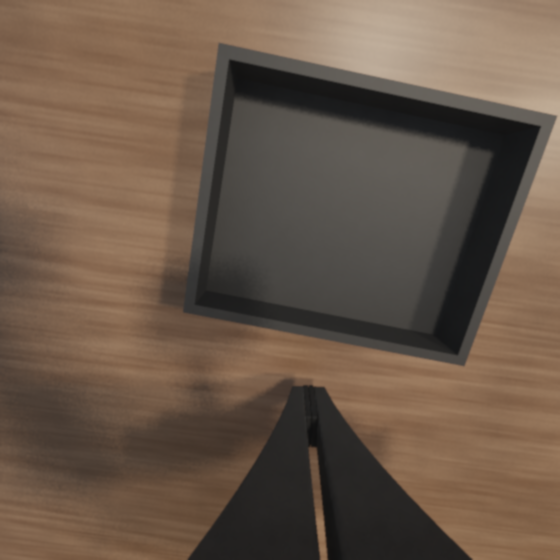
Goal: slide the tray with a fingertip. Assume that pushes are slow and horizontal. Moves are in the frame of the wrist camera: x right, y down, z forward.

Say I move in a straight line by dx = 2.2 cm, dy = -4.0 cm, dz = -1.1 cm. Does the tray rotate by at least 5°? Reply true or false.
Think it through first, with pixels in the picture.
The push goes from (307, 398) to (365, 307).
In the picture, it goes mostly up.
The center of mass is at (347, 218). Projected to the push's height, it's at (351, 220).
The push's line passes right of the center of mass.
Pushing up, right of the center of mass, turns it counterclockwise.
Answer: true
